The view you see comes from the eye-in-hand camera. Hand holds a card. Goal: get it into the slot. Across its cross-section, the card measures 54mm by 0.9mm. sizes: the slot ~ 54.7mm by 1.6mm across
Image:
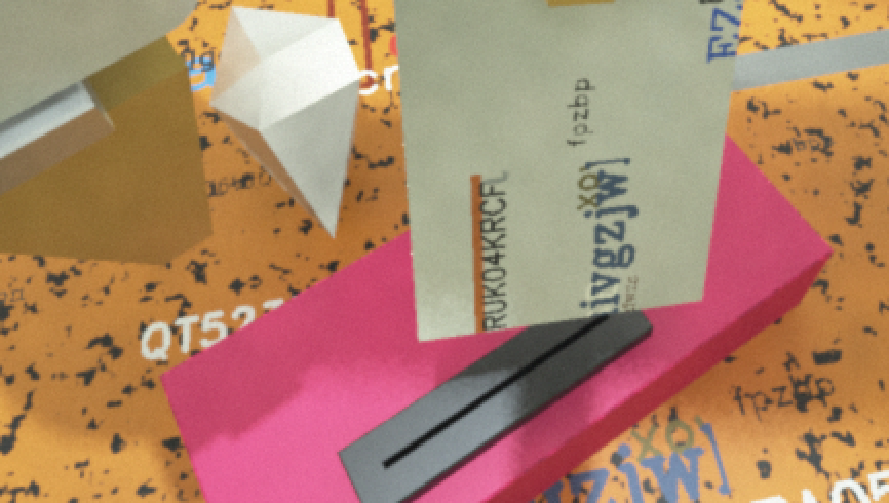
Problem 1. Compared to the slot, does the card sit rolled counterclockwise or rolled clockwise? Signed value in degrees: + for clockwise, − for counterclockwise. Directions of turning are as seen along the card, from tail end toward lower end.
21
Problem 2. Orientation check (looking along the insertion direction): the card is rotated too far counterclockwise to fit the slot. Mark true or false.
False
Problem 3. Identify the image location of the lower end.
(564, 319)
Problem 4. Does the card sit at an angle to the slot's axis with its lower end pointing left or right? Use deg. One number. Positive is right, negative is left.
-5
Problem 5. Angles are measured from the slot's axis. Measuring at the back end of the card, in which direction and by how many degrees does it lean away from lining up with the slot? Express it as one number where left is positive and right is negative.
-5°
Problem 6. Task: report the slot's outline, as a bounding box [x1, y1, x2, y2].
[384, 313, 607, 467]
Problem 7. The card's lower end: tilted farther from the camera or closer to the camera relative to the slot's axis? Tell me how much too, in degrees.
26 degrees closer
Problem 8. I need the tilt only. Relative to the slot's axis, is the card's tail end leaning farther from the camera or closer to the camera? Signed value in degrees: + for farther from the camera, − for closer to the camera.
26
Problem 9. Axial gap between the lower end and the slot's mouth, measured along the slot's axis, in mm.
Unclear when looking along the axis: about 21 to 41 mm. A side view would settle it.
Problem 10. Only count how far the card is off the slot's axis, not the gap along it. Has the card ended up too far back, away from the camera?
Yes
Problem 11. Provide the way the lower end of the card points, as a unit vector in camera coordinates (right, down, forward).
[-0.02, 0.88, 0.47]
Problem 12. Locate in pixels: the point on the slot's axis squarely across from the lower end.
(492, 348)
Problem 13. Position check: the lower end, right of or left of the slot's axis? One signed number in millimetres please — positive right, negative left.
13.8
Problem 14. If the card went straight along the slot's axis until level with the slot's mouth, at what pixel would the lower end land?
(564, 360)
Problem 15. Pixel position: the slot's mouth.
(501, 386)
